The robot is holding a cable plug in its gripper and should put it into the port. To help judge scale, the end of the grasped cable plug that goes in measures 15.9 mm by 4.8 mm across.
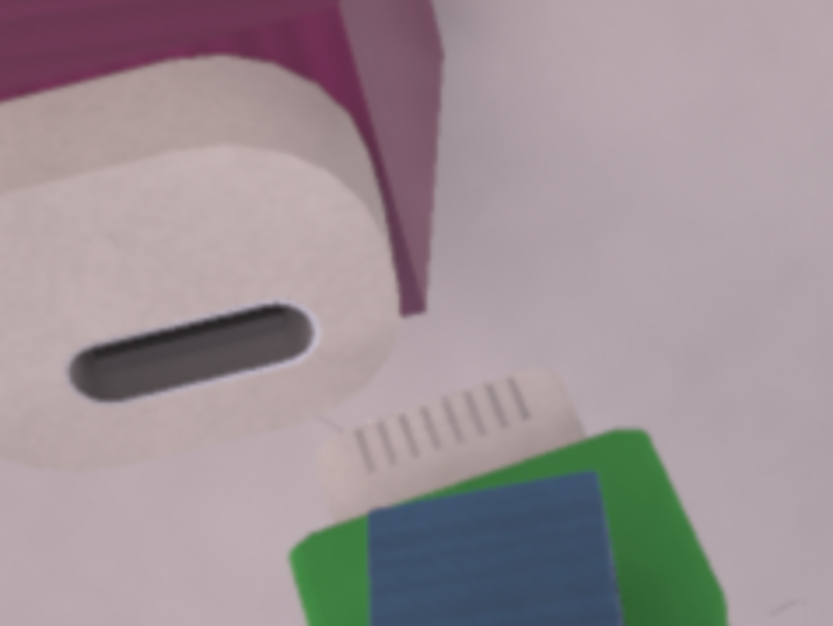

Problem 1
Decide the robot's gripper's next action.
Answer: Swing the cable plug's rear end 7.4° to the left, pivoting on its tip. Move the cable plug 14.8 mm to the left and 3.3 mm further from the camera. Then guide it straight in.
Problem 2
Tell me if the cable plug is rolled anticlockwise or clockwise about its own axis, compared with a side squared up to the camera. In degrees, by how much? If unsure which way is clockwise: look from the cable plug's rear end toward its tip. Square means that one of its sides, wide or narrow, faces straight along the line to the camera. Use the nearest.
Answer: clockwise, 2.8°
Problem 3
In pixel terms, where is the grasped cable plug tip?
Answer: (439,424)
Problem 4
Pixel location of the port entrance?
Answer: (191,353)
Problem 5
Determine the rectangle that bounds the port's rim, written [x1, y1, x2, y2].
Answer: [68, 303, 314, 401]
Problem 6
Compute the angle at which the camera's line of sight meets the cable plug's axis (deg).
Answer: 48.6°
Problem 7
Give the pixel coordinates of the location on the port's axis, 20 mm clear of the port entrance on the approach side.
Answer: (210,591)
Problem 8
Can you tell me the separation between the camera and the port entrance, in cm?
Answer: 11.6 cm
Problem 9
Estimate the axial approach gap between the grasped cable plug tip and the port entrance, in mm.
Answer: 12.1 mm
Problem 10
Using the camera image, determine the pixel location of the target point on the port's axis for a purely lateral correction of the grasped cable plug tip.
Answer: (202,490)
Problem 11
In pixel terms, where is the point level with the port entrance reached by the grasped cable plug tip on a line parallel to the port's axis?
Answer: (413,289)
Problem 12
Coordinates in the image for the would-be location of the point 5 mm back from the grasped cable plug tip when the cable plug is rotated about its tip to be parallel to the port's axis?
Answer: (451,485)
